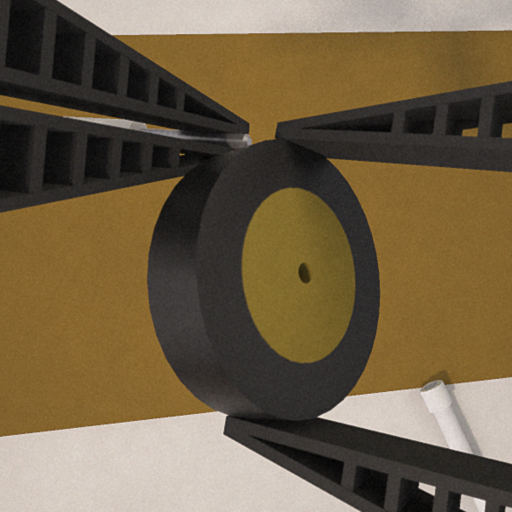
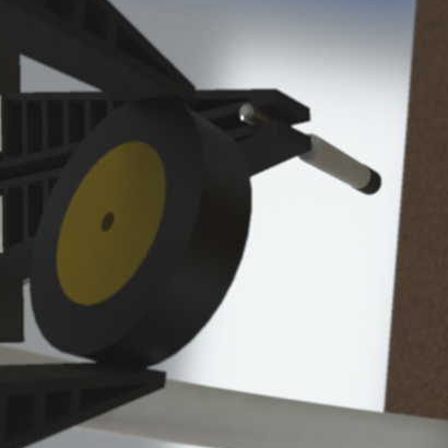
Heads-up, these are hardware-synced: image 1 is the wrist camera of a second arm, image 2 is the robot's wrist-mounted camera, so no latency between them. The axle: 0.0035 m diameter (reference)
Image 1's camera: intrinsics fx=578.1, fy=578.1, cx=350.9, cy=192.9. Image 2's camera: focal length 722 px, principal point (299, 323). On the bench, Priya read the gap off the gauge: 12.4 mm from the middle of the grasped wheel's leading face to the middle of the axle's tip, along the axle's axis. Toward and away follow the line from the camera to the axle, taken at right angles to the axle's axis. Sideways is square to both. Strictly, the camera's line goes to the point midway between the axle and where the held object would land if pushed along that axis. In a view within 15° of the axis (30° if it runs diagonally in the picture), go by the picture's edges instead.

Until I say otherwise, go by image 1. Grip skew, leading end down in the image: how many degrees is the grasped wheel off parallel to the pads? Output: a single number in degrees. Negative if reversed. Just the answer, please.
12

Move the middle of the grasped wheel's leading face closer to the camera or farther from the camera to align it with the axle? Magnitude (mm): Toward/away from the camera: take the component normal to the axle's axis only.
farther, 12.0 mm

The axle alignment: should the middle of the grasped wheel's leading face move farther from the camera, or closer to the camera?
farther

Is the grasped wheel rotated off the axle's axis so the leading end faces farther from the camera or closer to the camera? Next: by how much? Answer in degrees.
farther, 15°

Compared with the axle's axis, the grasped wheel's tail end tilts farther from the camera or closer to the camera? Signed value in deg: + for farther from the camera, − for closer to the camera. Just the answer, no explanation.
-15

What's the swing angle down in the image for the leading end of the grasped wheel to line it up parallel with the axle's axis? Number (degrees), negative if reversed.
-14

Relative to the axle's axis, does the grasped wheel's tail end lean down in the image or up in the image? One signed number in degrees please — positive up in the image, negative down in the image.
14

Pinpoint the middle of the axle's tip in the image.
(249, 141)

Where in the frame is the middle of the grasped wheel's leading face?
(255, 279)

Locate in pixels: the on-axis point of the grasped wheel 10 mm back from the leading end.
(294, 274)

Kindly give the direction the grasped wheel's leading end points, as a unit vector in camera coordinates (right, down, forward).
[-0.81, 0.18, 0.55]

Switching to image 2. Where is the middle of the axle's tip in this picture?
(244, 110)

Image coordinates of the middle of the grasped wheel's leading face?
(160, 245)

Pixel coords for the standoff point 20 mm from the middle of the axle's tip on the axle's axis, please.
(189, 79)

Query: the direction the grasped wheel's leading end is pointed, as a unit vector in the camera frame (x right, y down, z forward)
[0.63, 0.27, 0.73]

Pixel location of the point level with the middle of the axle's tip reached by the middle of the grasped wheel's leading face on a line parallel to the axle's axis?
(195, 252)

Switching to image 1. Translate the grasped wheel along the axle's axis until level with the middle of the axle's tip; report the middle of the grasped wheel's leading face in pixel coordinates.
(203, 271)
